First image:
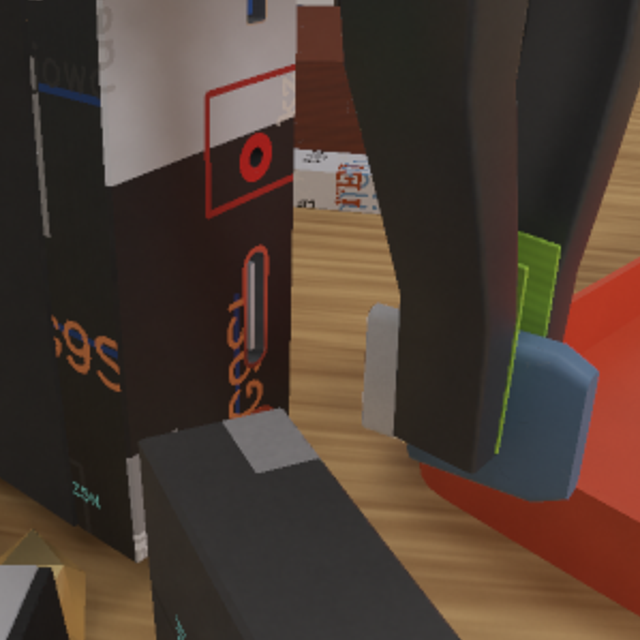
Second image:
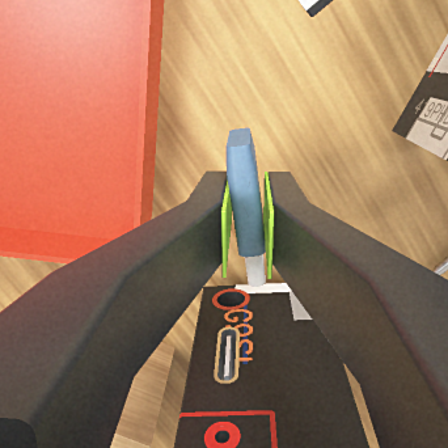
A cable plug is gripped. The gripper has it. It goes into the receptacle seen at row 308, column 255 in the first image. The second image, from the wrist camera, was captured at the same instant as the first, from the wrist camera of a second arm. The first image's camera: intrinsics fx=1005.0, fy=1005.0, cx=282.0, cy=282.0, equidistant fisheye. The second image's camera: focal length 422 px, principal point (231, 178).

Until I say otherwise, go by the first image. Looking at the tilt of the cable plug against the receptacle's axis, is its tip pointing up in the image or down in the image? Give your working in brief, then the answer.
Tip at (370, 366)
30 mm back along its center line: (528, 419)
If it were straight, that would be at (523, 427)
The difference has a component of 9.6 px up in the image
At about 6.15 px/mm, that's 9.6 / 6.15 = 1.6 mm
Its back end leans asin(1.6 / 30) = 3° that way, so its tip points down in the image
Final answer: down

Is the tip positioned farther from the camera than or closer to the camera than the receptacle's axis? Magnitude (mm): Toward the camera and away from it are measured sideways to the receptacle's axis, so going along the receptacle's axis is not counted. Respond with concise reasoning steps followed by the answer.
The first image: tip at (370, 366), receptacle at (255, 308)
The second image: tip at (256, 264), receptacle at (227, 352)
Let g be the gap along the axis, d the offset away from the first image's camera, and s the offset downward in the first image
s ≈ 2.2 mm
In the first image it looks 22.4 mm out along the axis: 0.83 g + 0.56 d = 22.4
In the second image it looks 10.7 mm across the axis (right is positive): -0.75 d + 0.66 s = 10.7
Solving: g = 35.3 mm, d = -12.3 mm
Final answer: closer, 12.3 mm

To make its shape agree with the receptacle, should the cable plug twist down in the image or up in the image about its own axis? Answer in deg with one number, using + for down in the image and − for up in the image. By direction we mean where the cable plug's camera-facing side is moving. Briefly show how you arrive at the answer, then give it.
Across its tip, its midline runs from (367, 424) to (373, 304)
Matched to the receptacle, that would run from (367, 424) to (373, 304)
So it's rolled about 0°
Final answer: 0

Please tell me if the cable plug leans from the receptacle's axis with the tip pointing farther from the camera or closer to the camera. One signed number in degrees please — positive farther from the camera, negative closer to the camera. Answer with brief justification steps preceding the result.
If it were straight, the cable plug would be seen about 63° from end-on
It's seen about 66° from end-on
Its back end leans 66 - 63 = 3° farther from the camera, so its tip points closer to the camera
Final answer: -3
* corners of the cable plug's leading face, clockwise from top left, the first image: (366, 310), (380, 299), (373, 418), (360, 430)
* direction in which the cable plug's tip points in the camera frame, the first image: [-0.83, -0.25, 0.50]
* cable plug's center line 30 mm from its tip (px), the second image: (243, 169)
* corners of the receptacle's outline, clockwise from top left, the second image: (221, 329), (236, 329), (234, 380), (217, 380)
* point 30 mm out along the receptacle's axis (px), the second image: (221, 273)
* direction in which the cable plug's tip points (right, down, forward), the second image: [0.14, 0.95, 0.29]
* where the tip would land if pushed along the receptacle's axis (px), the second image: (261, 363)
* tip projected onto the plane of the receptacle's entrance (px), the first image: (218, 305)

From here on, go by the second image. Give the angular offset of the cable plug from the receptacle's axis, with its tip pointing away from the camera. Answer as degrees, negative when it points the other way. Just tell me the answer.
1

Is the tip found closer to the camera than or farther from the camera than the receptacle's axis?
closer
